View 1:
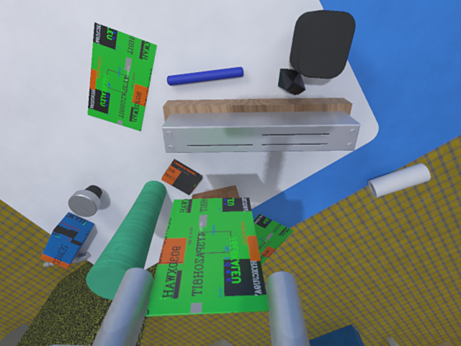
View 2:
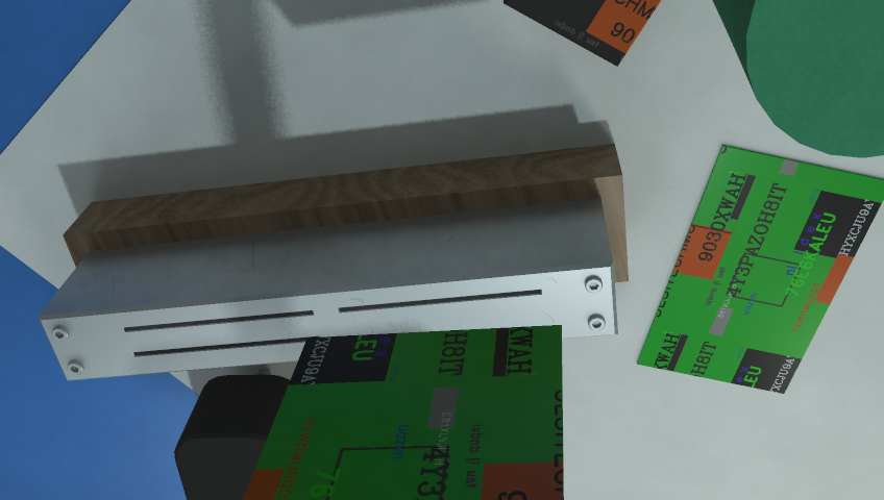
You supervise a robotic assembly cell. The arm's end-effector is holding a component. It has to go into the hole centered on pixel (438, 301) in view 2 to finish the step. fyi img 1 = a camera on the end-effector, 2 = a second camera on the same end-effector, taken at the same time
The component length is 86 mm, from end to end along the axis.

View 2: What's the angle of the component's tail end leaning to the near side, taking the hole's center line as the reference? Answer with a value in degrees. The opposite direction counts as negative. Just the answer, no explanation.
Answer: -1
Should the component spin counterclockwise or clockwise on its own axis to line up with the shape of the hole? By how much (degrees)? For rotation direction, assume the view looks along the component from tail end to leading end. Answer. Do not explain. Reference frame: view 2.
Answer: counterclockwise, 1°
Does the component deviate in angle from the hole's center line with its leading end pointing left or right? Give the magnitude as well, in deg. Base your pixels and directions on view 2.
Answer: right, 2°
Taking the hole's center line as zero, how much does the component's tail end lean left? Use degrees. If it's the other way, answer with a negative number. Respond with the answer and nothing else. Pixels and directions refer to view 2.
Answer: 2
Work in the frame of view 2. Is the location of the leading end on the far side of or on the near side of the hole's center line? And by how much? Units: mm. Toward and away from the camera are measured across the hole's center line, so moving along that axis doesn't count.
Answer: near side, 22.2 mm
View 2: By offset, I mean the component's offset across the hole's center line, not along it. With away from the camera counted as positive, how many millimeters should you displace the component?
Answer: 22.2 mm
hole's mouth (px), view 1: x=220, y=145
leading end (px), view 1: x=211, y=198
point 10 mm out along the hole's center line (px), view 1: x=219, y=150
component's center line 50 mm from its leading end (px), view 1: x=209, y=251
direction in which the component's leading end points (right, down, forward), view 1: [-0.04, -0.50, 0.87]
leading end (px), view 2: x=431, y=332
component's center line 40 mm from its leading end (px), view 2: x=404, y=469
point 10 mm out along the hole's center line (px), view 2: x=435, y=322
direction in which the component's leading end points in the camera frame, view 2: [0.11, -0.51, 0.85]
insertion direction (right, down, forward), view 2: [0.06, -0.50, 0.86]
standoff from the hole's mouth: 45.2 mm
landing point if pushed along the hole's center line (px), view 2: x=445, y=228
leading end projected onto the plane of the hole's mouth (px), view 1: x=215, y=168
